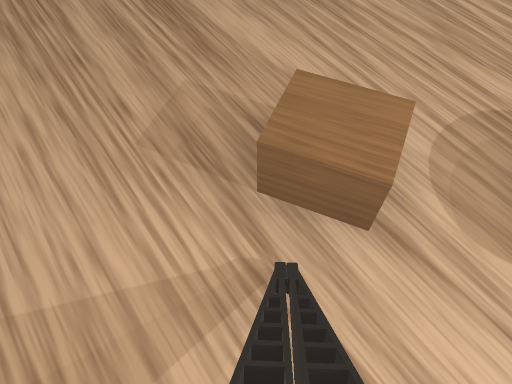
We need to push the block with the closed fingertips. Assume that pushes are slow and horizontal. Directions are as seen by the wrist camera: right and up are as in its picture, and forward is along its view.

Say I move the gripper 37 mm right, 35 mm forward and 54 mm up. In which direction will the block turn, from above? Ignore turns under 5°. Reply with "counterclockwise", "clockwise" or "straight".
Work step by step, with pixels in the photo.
The push goes from [285, 269] to [346, 163].
In the photo, it goes mostly up.
The center of mass is at [332, 148]. Projected to the push's height, it's at [328, 164].
The push's line passes right of the center of mass.
Pushing up, right of the center of mass, turns it counterclockwise.
Answer: counterclockwise

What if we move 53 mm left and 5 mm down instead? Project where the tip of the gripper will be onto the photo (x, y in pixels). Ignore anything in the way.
[176, 280]
